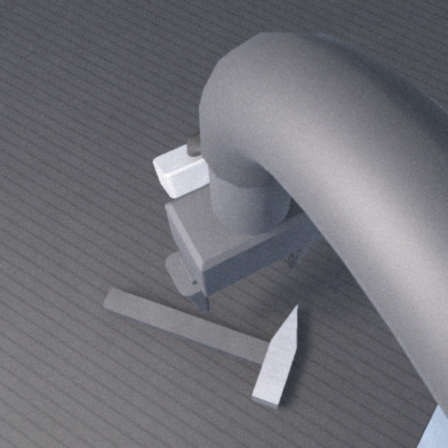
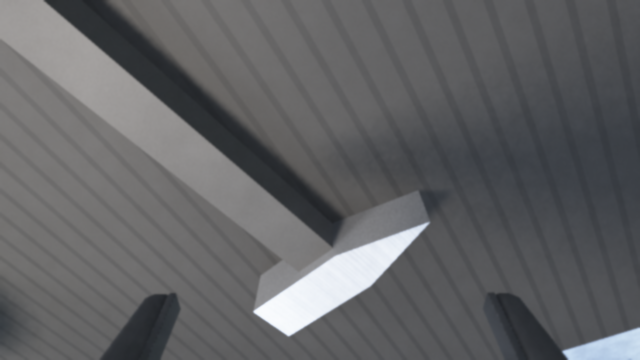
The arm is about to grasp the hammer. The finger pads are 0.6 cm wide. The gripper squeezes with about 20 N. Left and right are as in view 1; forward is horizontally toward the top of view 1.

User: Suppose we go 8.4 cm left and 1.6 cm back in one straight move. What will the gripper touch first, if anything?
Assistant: Nothing
